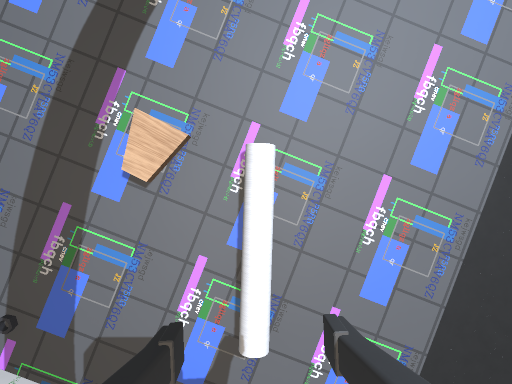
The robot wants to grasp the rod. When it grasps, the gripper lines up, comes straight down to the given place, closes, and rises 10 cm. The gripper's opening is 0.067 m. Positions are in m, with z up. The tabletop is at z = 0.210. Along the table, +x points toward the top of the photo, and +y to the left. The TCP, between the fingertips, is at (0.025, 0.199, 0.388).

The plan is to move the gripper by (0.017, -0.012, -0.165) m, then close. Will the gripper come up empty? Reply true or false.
false

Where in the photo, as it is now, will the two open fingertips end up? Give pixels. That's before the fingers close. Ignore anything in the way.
(230, 245) and (294, 242)
